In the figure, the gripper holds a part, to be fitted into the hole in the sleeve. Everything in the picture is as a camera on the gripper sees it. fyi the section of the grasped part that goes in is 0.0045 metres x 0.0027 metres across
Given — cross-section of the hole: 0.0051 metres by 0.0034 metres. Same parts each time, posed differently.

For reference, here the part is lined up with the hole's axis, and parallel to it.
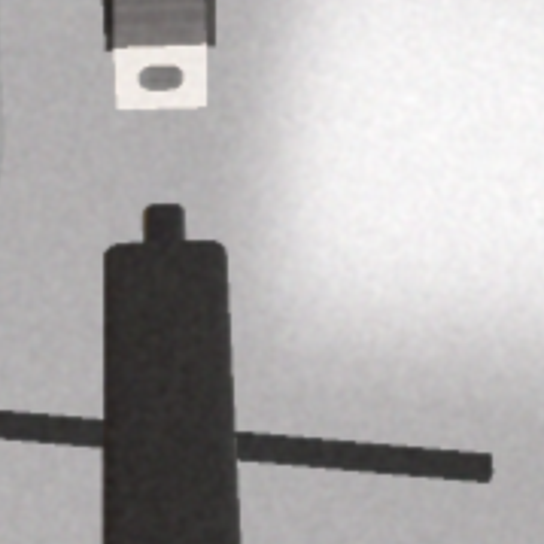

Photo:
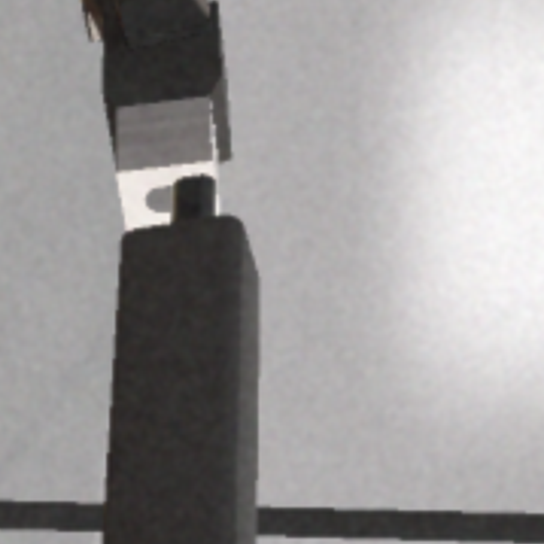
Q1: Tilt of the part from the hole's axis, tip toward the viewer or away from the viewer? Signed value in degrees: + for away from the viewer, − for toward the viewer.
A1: -7
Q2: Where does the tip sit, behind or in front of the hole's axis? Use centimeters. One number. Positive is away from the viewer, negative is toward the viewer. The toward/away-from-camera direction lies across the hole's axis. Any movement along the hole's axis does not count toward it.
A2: -0.60
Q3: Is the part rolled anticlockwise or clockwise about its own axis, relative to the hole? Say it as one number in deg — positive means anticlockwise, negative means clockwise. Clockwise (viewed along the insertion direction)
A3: 7
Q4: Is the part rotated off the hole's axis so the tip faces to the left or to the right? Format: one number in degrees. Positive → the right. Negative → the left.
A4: 3
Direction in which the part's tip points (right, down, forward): [0.07, -0.81, 0.58]

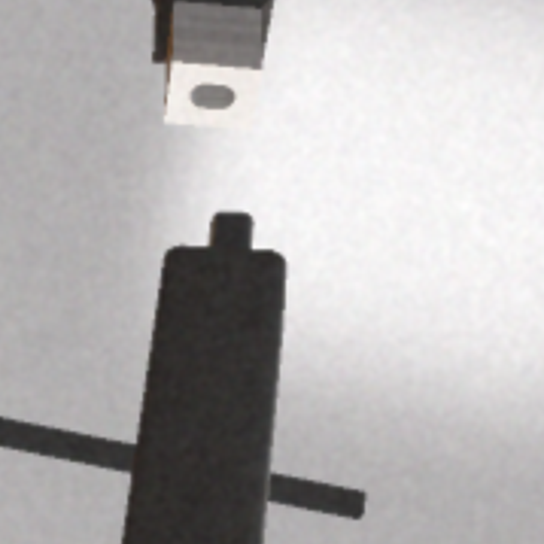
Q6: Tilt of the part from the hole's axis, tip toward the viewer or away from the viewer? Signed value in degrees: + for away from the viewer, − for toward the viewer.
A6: 1
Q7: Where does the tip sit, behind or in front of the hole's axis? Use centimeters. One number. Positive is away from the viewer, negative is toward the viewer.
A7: -0.23
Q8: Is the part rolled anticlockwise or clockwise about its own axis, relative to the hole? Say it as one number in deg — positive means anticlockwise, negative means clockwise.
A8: 7
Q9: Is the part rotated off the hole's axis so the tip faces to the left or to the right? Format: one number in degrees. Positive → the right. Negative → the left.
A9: 5
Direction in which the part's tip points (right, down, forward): [0.14, -0.75, 0.64]

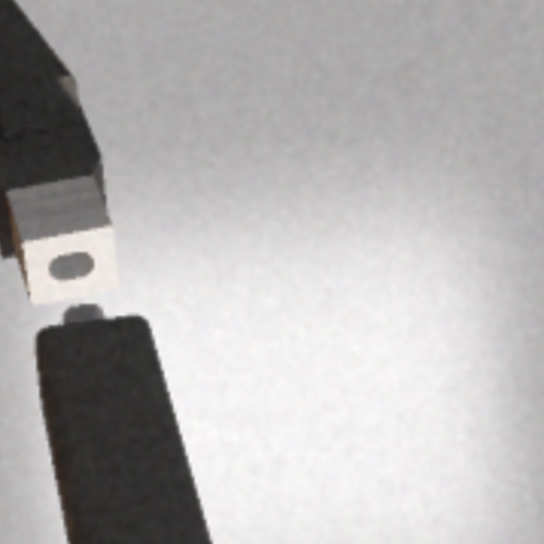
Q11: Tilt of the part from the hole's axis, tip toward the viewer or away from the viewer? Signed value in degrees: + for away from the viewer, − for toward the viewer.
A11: 3
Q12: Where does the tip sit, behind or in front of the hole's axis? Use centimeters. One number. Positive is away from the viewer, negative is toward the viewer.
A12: 0.11
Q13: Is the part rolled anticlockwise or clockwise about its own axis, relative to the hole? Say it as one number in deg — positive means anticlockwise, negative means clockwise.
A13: -2
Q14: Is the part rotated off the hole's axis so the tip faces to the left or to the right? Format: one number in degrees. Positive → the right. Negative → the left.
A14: 3
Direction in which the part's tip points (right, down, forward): [-0.11, -0.59, 0.80]

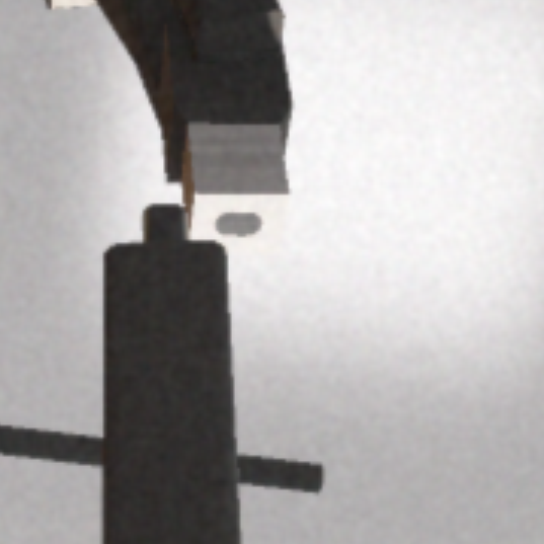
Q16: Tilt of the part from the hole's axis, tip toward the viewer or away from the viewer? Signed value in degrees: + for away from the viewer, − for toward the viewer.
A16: 1
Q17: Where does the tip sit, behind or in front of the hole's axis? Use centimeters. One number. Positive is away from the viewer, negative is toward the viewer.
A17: -0.71
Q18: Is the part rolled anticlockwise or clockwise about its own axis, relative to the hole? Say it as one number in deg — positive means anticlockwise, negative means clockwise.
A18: 6
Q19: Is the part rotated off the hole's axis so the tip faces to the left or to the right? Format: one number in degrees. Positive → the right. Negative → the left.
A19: 2
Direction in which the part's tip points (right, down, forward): [0.03, -0.77, 0.64]

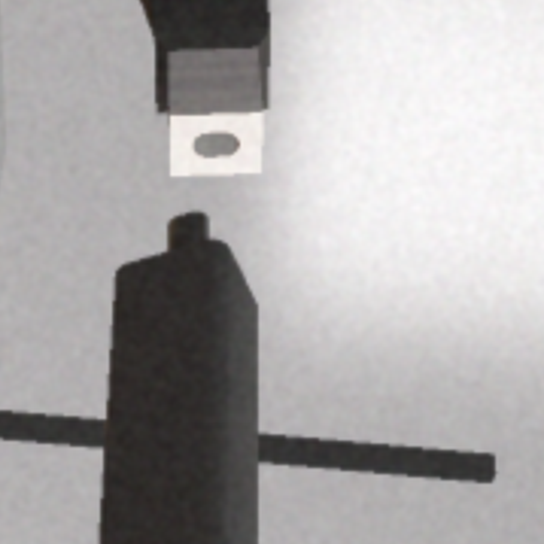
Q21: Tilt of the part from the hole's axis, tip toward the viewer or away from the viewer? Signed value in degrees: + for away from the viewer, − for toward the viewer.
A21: 2
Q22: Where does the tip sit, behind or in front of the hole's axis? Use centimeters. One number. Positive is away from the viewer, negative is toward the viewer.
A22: -0.28
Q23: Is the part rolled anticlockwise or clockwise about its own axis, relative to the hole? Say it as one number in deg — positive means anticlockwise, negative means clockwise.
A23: 21
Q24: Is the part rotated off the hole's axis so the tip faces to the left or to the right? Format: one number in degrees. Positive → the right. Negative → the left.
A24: 2
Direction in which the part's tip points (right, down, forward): [0.07, -0.75, 0.65]

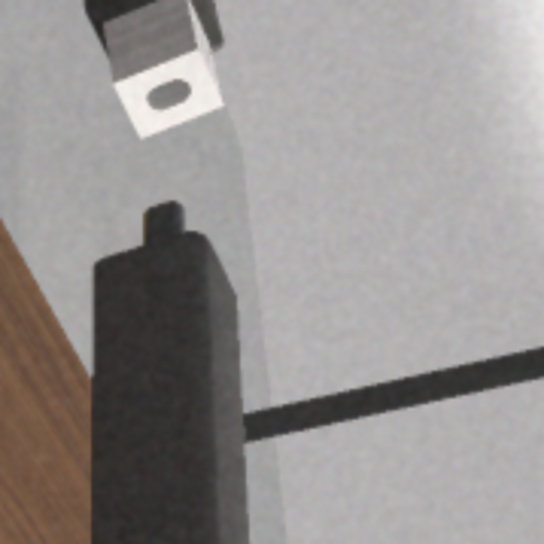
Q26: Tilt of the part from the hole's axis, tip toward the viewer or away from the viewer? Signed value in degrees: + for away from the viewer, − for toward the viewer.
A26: 0
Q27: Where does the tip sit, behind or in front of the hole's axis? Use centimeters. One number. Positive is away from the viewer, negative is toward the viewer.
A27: -0.21
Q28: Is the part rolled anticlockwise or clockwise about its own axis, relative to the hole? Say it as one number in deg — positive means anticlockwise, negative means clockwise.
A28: 0
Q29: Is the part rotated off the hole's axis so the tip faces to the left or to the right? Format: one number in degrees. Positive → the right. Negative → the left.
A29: 6
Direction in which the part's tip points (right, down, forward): [0.03, -0.77, 0.64]

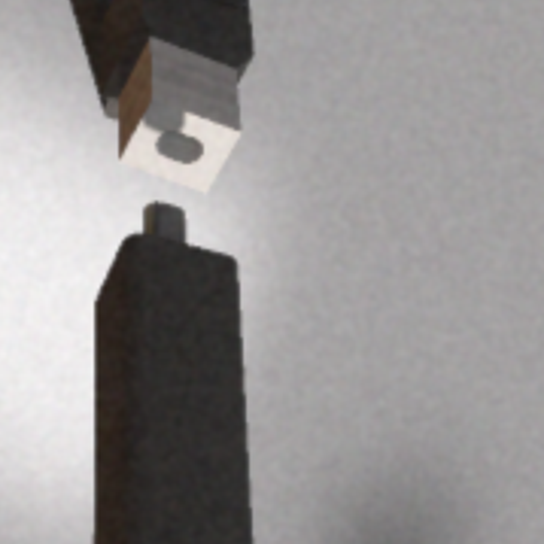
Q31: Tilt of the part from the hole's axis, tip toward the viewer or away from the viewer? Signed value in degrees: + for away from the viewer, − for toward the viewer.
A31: -3
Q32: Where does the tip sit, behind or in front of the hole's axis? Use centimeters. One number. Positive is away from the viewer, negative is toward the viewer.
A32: 0.34
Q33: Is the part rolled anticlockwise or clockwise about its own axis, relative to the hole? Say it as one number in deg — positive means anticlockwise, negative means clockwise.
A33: 5
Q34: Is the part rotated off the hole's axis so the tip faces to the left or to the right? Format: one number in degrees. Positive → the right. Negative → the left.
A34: 0
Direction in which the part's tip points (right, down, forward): [0.03, -0.77, 0.64]
